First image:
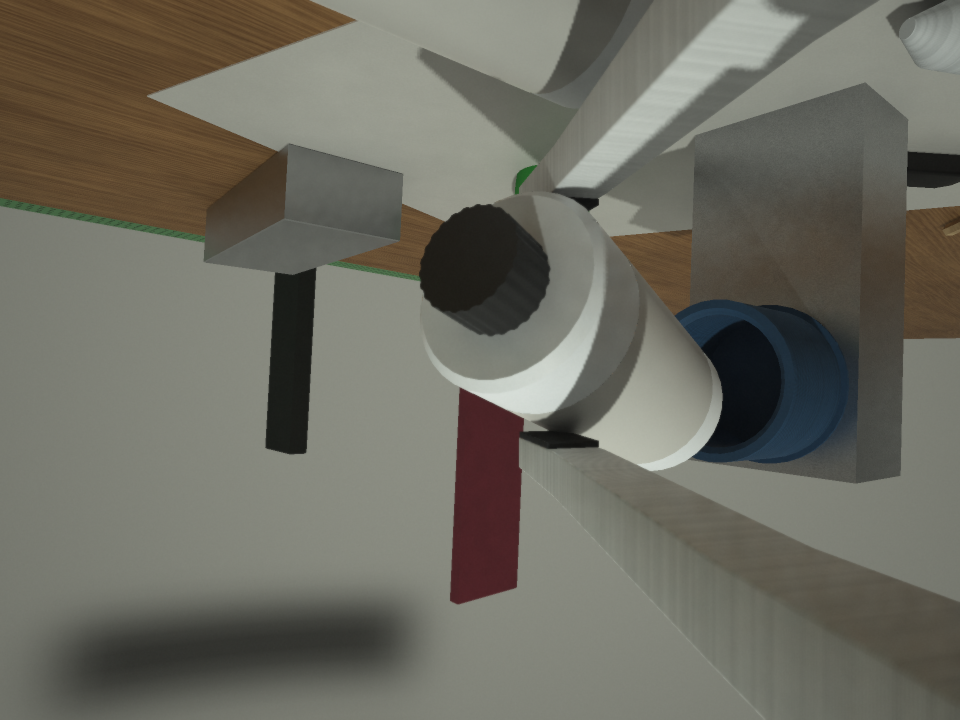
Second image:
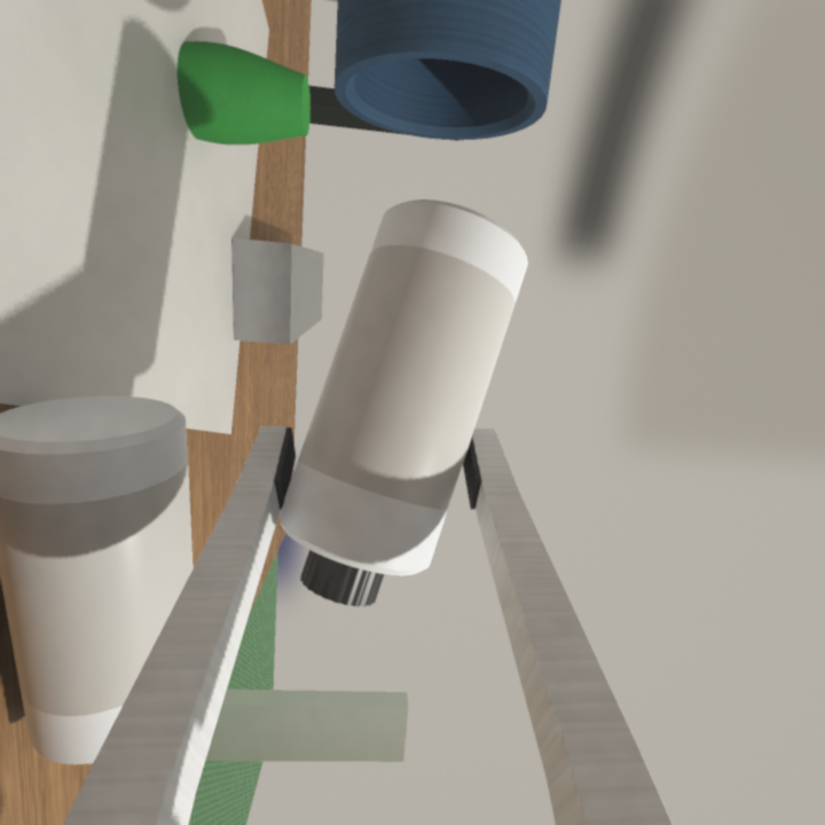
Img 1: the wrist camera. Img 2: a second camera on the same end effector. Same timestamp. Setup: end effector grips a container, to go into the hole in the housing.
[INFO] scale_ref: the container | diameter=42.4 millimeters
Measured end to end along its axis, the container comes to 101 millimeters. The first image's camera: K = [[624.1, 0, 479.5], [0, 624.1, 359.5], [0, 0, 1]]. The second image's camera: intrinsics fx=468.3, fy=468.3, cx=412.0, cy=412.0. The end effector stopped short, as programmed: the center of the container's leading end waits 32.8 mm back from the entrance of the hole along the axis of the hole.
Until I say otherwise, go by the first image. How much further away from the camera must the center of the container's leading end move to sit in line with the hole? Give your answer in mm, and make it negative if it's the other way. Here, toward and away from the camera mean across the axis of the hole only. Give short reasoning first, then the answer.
The first image: leading end at (651, 402), hole at (711, 380)
The second image: leading end at (455, 240), hole at (439, 105)
Let g be the gap along the axis, d the offset away from the first image's camera, and s the offset downward in the first image
s ≈ 7.8 mm
In the first image it looks 16.8 mm out along the axis: 0.51 g + 0.86 d - 0.03 s = 16.8
In the second image it looks 31.3 mm out along the axis: 0.94 g + 0.33 d + 0.03 s = 31.3
Solving: g = 33.0 mm, d = 0.3 mm
Answer: -0.3
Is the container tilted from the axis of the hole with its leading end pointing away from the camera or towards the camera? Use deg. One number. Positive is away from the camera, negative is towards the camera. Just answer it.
16
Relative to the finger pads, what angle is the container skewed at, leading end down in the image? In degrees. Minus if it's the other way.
18
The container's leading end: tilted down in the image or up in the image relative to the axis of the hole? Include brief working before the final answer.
Leading end at (651, 402)
50 mm back along its center line: (583, 349)
If it were straight, that would be at (531, 399)
The difference has a component of 52.0 px up in the image
At about 4.04 px/mm, that's 52.0 / 4.04 = 12.9 mm
Its rear end leans asin(12.9 / 50) = 15° that way, so its leading end points down in the image
Answer: down
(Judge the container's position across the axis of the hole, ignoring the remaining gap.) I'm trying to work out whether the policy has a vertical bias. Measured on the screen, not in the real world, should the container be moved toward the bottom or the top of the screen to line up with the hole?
Top
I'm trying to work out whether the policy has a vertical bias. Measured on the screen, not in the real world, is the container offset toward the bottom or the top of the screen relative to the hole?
Bottom
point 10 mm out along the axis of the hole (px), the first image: (694, 379)
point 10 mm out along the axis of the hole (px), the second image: (436, 147)
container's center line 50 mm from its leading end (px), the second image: (398, 408)
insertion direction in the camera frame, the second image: [0.08, -0.97, -0.24]
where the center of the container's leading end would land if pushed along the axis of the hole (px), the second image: (469, 109)
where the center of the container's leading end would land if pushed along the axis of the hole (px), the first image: (710, 403)
